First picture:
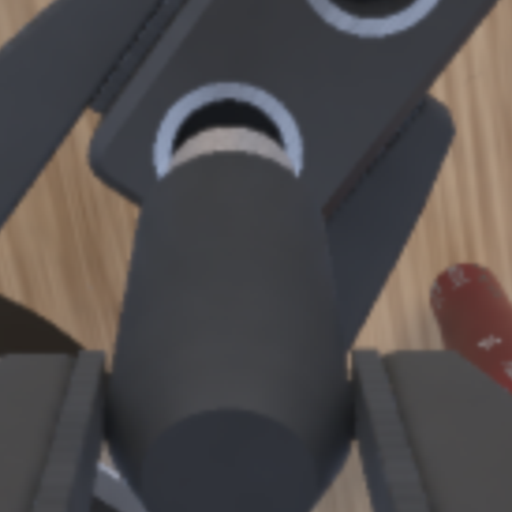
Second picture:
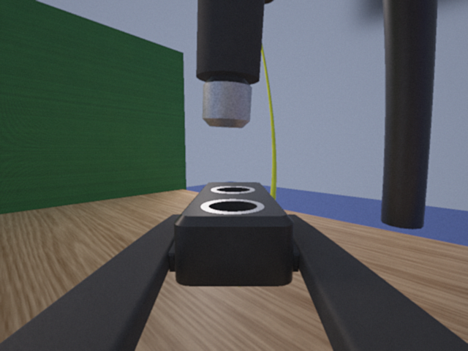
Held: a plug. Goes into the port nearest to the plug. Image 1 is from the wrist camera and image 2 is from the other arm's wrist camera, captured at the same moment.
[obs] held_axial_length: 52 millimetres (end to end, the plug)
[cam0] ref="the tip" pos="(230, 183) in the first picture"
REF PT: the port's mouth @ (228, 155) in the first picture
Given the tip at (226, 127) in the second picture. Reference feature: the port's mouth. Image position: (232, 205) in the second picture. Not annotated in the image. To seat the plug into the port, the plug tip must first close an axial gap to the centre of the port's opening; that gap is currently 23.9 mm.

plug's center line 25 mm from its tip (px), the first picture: (229, 292)
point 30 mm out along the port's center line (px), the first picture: (228, 236)
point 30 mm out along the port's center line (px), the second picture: (232, 104)
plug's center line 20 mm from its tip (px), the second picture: (228, 57)
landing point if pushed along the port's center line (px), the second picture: (226, 203)
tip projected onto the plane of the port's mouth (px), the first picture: (230, 125)
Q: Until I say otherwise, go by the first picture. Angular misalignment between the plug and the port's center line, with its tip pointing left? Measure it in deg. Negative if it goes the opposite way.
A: 0
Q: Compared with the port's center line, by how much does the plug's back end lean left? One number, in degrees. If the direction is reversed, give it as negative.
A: 0
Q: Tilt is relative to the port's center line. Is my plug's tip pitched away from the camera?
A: No.
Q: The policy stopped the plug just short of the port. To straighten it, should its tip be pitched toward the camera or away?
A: Its tip should be pitched away from the camera.
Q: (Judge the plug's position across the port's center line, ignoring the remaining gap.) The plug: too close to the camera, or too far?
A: Too close
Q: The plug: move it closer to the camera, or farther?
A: Farther
